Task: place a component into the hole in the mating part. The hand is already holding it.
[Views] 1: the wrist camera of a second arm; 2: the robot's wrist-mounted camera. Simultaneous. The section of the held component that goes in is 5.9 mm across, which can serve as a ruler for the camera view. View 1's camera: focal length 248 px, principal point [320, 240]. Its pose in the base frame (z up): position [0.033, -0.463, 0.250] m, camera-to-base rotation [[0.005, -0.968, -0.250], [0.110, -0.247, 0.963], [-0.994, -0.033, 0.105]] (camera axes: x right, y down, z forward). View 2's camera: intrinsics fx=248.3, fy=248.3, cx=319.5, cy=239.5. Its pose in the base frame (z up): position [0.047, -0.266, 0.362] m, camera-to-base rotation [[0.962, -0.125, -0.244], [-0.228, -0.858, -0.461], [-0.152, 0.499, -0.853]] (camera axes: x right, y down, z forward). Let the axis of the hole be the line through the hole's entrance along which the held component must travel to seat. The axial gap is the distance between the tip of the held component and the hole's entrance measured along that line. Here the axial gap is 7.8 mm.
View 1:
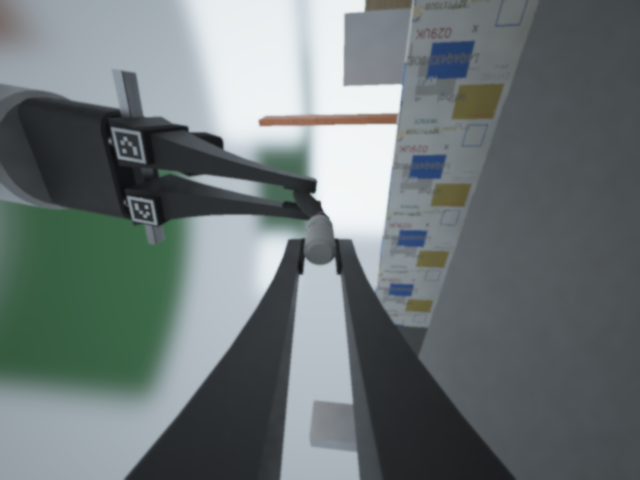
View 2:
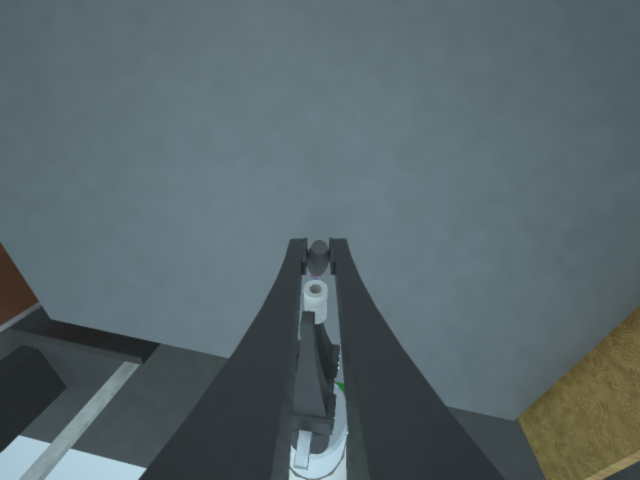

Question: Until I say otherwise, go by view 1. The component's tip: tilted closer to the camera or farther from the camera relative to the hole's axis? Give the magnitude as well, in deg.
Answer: 8° farther
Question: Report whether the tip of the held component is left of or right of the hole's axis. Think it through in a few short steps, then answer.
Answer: Tip at [325, 220], hole at [319, 227]
Gap along the axis ≈ 7.8 mm
Pushed straight in, it lands at [325, 227]
Its miss has a component of 5.8 px right
Scale that way ≈ 2.1 px/mm
Offset = 5.8 / 2.1 = 2.8 mm
Answer: Right
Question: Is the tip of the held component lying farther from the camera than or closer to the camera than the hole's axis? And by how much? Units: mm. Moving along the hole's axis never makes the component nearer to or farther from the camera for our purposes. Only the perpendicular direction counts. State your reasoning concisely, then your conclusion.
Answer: View 1: tip at [325, 220], hole at [319, 227]
View 2: tip at [315, 274], hole at [315, 288]
Let g be the gap along the axis, d the offset away from view 1's camera, and s the offset to the right in view 1
s ≈ 2.8 mm
In view 1 it looks 3.3 mm out along the axis: 0.44 g - 0.9 d + 0.02 s = 3.3
In view 2 it looks 7.3 mm out along the axis: 0.67 g + 0.13 d + 0.73 s = 7.3
Solving: g = 7.8 mm, d = 0.2 mm
Answer: 0.2 mm farther
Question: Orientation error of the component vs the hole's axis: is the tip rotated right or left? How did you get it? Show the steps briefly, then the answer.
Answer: Tip at [325, 220]
30 mm back along its center line: [301, 197]
If it were straight, that would be at [324, 200]
The difference has a component of 23.0 px left
At about 1.67 px/mm, that's 23.0 / 1.67 = 13.8 mm
Its back end leans asin(13.8 / 30) = 27° that way, so its tip points right
Answer: Right
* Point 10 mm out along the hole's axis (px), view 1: [319, 218]
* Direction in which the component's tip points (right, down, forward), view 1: [0.46, 0.52, -0.72]
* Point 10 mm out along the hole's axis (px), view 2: [315, 274]
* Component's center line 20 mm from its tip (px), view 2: [317, 260]
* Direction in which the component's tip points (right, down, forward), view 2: [-0.05, 0.42, 0.90]
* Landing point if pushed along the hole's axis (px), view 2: [316, 284]
